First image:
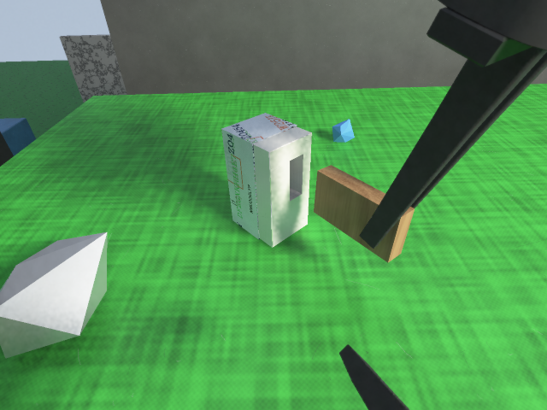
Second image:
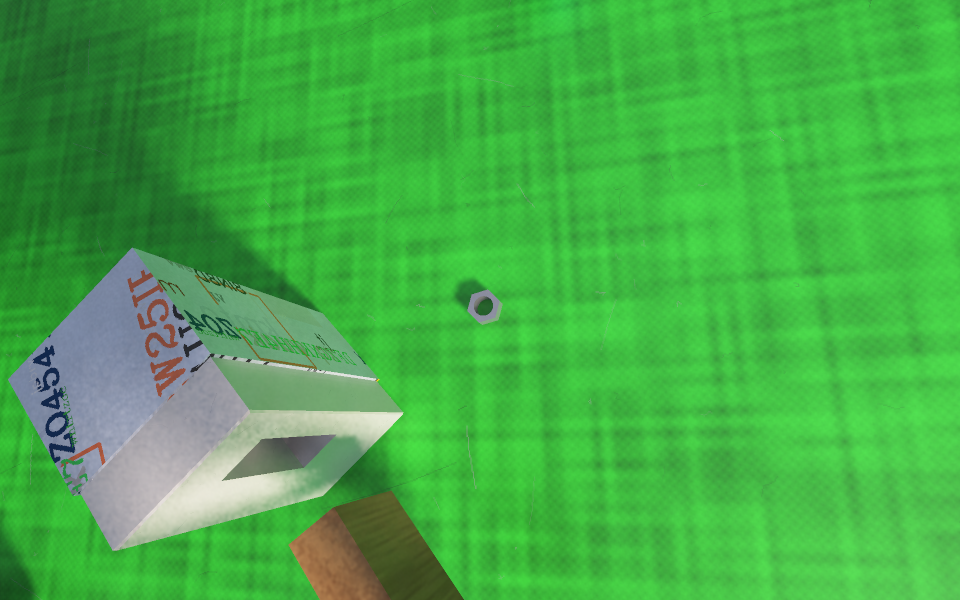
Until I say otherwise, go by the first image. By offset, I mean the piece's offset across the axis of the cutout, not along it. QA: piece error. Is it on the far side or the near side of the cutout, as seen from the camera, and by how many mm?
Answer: Far side, 2.6 mm

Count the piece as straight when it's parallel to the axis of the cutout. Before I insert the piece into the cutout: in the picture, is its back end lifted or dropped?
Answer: Dropped

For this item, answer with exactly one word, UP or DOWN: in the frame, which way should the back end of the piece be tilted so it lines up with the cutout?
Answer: UP

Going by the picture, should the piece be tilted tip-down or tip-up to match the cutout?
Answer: tip-down

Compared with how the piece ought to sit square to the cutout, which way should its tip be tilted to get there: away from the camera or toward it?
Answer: Toward it

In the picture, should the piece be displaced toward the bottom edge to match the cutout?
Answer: Yes

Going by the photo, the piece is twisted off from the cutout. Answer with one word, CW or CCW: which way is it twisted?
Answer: CW

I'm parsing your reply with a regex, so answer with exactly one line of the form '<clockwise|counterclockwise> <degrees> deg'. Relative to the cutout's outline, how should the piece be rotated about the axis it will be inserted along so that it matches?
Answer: counterclockwise 2 deg
